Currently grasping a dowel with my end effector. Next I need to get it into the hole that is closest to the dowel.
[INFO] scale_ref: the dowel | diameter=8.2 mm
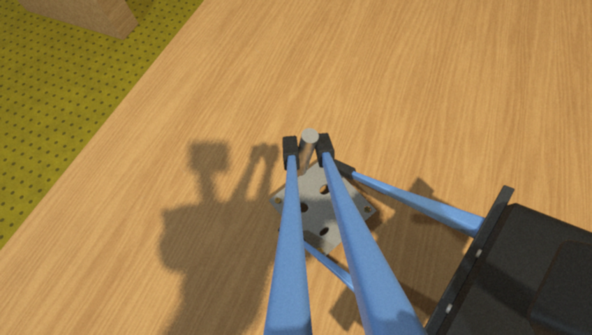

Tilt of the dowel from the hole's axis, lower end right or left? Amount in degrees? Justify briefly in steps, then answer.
Lower end at (299, 169)
30 mm back along its center line: (307, 144)
If it were straight, that would be at (298, 144)
The difference has a component of 8.7 px right
At about 2.02 px/mm, that's 8.7 / 2.02 = 4.3 mm
Its tail end leans asin(4.3 / 30) = 8° that way, so its lower end points left
=> 8 deg left
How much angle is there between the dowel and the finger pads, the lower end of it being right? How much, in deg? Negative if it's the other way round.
-8
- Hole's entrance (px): (303, 207)
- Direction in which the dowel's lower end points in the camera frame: [-0.10, 0.44, 0.89]
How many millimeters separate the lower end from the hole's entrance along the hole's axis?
Hard to tell from this far: roughly 56 to 81 mm. A closer look would settle it.
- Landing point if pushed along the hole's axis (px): (301, 207)
